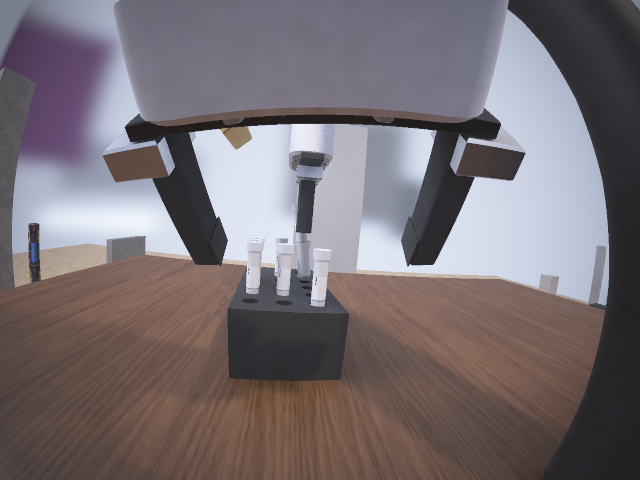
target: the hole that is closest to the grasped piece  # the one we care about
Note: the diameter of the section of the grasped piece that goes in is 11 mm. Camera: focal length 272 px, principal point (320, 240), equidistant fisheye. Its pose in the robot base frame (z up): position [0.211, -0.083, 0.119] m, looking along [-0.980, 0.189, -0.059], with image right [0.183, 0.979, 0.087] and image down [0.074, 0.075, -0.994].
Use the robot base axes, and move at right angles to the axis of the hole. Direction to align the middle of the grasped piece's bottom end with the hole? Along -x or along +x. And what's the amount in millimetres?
Can't tell exactly from this view: somewhere between 15.0 mm -x and 2.0 mm +x. A closer look or another angle would help.

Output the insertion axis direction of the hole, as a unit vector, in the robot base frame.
[0.00, 0.00, -1.00]

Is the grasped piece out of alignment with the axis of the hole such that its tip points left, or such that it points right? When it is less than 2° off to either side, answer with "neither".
Right

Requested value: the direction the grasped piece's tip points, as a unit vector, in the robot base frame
[0.01, 0.19, -0.98]

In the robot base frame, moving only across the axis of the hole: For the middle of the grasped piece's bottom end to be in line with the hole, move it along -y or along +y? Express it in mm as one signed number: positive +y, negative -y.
-0.7

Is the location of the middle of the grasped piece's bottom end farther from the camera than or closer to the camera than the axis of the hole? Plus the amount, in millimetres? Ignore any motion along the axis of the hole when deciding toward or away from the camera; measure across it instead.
Unclear from this view: somewhere between 18.0 mm closer and 3.0 mm farther. I'd look again from closer, or from another side.

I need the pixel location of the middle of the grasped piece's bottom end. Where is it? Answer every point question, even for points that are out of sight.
(306, 277)

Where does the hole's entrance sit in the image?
(304, 281)

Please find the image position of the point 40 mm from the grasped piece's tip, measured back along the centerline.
(302, 239)

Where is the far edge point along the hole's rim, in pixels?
(304, 280)

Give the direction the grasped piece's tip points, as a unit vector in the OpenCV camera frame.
[0.10, 0.99, 0.09]

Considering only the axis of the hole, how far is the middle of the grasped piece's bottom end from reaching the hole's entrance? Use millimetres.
4.8 mm

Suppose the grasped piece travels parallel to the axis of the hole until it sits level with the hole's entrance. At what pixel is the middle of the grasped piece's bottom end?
(305, 282)

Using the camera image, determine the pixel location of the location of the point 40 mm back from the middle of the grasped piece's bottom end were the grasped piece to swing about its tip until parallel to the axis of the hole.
(309, 239)
